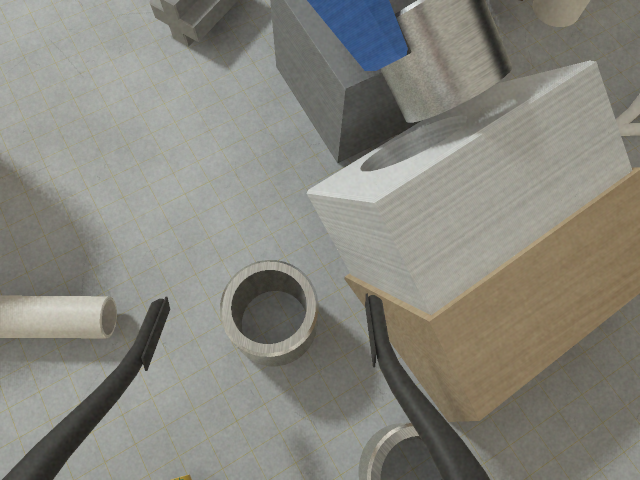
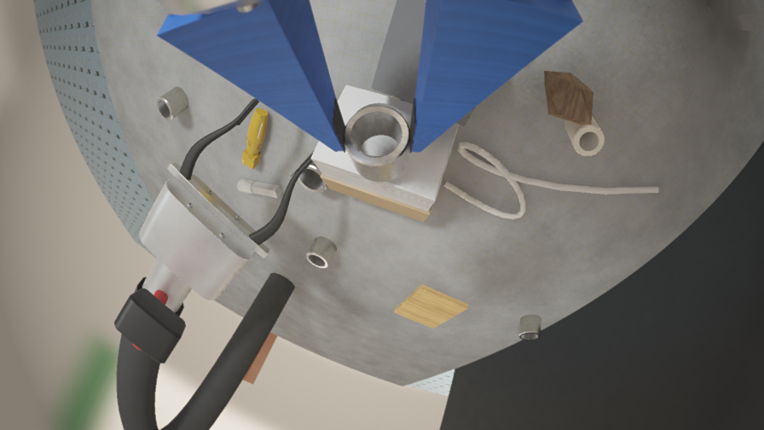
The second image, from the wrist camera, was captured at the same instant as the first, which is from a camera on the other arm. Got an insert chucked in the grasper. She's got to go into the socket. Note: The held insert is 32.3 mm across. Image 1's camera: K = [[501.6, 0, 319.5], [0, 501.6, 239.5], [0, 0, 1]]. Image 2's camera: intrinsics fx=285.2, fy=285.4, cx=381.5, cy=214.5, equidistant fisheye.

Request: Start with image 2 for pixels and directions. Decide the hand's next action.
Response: Tilt the insert's rear end 2 degrees to the right, pivoting on its leading end. Move the insert 22 mm further from the camera. Then slide it straight in.

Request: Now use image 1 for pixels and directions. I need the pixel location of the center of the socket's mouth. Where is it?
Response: [411, 143]

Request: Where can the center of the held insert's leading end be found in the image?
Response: [456, 93]

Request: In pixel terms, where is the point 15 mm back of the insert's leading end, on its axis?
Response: [434, 45]

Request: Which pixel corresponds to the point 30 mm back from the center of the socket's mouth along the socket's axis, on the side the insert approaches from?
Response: [371, 56]

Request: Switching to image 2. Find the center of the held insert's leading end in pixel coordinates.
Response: [380, 154]

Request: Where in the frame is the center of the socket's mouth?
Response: [378, 128]

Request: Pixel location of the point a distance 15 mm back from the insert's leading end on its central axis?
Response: [378, 144]

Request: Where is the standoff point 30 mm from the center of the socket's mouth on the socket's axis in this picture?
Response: [375, 103]

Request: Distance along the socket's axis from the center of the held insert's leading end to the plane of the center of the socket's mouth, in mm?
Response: 10 mm

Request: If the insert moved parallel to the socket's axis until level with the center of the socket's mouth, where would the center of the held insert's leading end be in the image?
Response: [381, 160]

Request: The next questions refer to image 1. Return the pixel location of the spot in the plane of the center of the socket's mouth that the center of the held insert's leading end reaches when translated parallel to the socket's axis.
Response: [469, 124]
